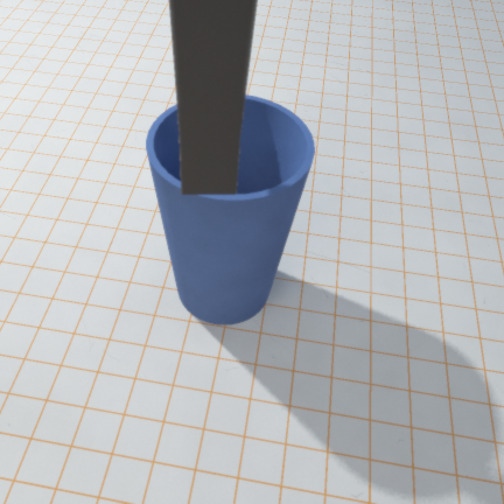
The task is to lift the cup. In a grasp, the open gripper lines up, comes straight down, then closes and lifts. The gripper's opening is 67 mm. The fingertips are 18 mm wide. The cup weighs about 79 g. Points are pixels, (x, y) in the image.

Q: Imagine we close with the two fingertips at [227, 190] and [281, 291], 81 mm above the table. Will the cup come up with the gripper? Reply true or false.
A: true
